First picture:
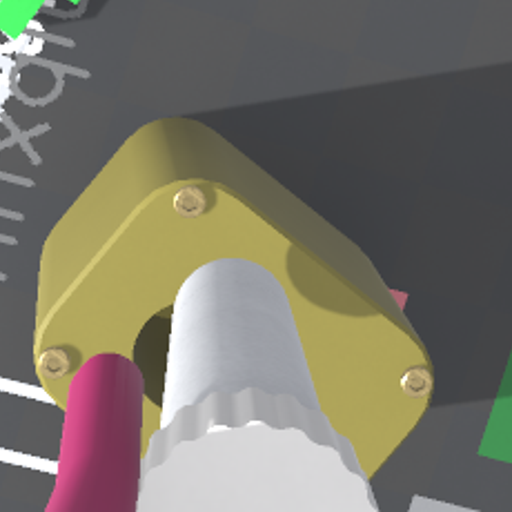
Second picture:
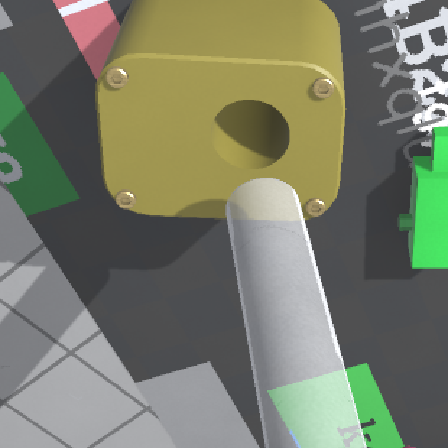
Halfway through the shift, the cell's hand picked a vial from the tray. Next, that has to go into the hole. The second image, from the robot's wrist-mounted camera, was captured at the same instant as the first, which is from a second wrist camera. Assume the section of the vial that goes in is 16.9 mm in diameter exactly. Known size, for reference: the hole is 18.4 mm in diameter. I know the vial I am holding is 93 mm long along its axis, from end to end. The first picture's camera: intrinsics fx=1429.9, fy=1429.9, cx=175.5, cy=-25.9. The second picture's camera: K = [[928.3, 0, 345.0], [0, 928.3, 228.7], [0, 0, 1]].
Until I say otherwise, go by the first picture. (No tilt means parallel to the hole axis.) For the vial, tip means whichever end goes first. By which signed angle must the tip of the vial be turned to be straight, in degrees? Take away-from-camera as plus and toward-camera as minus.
-10°

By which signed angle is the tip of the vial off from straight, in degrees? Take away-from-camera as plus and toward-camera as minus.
+10°

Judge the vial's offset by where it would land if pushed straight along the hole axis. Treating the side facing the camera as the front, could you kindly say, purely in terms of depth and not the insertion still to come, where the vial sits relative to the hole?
In front of it

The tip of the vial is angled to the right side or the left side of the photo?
It is angled to the right side.

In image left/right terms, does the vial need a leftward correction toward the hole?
Yes

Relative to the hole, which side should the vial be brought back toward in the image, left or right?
Left

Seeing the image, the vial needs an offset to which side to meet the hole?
The left
